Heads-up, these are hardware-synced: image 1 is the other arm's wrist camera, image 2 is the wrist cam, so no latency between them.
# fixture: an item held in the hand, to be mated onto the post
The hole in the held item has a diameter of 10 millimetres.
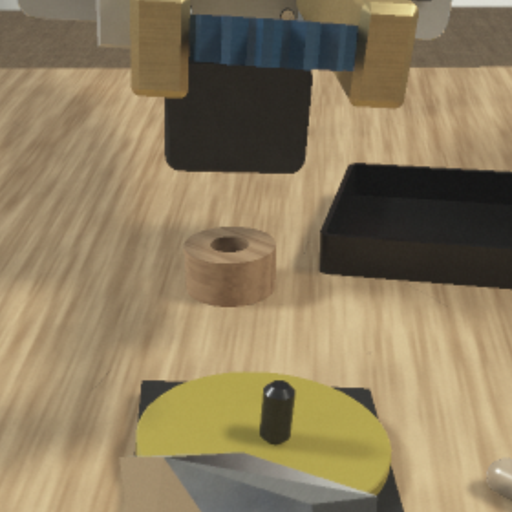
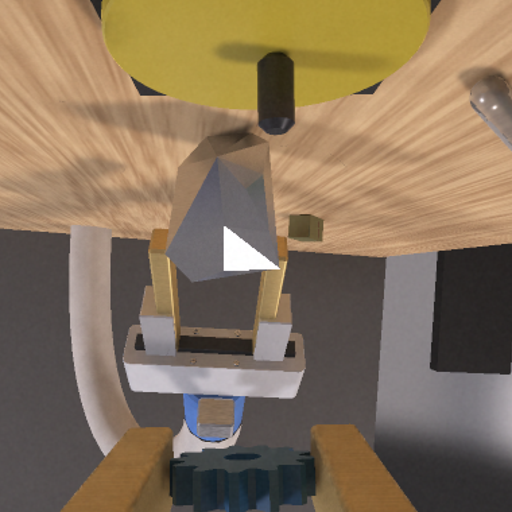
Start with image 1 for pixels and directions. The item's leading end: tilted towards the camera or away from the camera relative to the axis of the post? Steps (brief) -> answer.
Leading end at x=270, y=65
10 mm back along its center line: x=274, y=14
If it were straight, that would be at x=274, y=15
The difference has a component of 1.7 px away from the camera
At about 0.91 px/mm, that's 1.7 / 0.91 = 1.9 mm
Its tail end leans asin(1.9 / 10) = 11° that way, so its leading end points towards the camera
Answer: Towards
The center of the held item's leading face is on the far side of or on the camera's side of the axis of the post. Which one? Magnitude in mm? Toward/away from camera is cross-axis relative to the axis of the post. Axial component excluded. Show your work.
Image 1: leading end at x=270, y=65, post at x=280, y=384
Image 2: leading end at x=242, y=456, post at x=276, y=131
Let g be the gap along the axis, d the offset away from image 1's camera, and s the offset to the right in image 1
s ≈ -9.9 mm
In image 1 it looks 71.2 mm out along the axis: 0.86 g + 0.51 d + 0.01 s = 71.2
In image 2 it looks 80.9 mm out along the axis: 0.95 g - 0.3 d + 0.06 s = 80.9
Solving: g = 84.8 mm, d = -3.2 mm
Answer: Camera's side, 3.2 mm
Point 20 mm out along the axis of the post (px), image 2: x=277, y=209
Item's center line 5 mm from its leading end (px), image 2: x=242, y=476
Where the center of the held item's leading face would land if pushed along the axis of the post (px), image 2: x=237, y=134
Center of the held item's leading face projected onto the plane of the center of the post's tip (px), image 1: x=245, y=387
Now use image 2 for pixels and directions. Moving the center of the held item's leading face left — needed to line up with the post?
No
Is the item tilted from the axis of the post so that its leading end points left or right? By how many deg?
Left, 1 degree
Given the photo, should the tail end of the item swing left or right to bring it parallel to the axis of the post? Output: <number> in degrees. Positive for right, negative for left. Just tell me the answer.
-1
